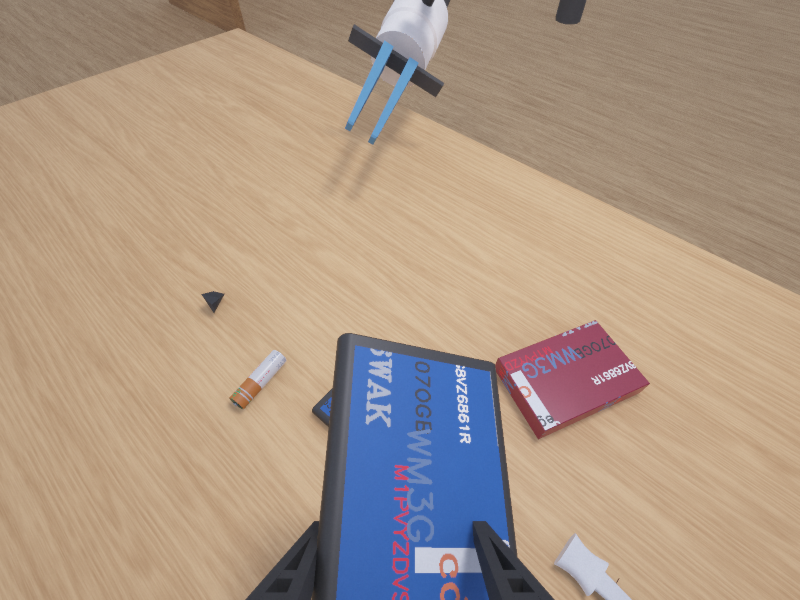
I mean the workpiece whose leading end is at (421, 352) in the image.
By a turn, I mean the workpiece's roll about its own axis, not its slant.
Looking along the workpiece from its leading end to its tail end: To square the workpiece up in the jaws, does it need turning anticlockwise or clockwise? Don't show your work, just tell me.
clockwise
